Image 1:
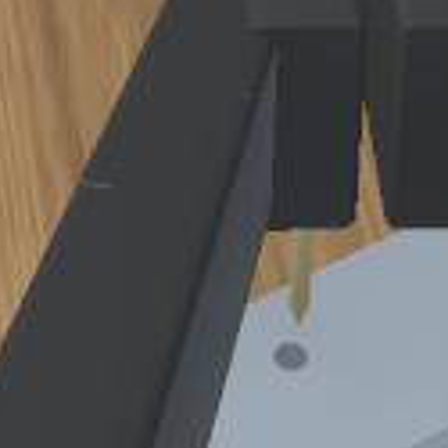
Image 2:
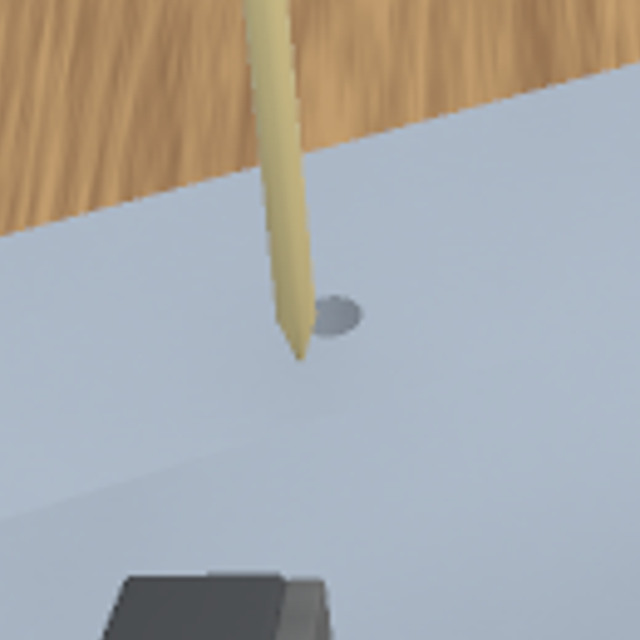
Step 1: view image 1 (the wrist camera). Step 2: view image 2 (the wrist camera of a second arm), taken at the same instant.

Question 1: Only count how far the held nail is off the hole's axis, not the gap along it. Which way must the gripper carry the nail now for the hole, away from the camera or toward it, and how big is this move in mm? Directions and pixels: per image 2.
Away from the camera, 3.5 mm.
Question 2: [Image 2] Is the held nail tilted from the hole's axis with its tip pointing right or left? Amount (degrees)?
0°
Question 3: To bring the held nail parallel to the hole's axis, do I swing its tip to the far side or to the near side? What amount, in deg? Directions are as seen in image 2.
0°
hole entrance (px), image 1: (291, 356)
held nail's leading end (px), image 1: (297, 323)
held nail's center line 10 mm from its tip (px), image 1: (301, 259)
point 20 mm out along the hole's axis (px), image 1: (298, 224)
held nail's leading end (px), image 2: (300, 361)
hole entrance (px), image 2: (330, 316)
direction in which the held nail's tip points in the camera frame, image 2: [-0.02, 0.83, 0.56]
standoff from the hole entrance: 0.1 mm
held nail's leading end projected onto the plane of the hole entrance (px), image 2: (300, 363)
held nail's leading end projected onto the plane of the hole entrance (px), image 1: (297, 324)
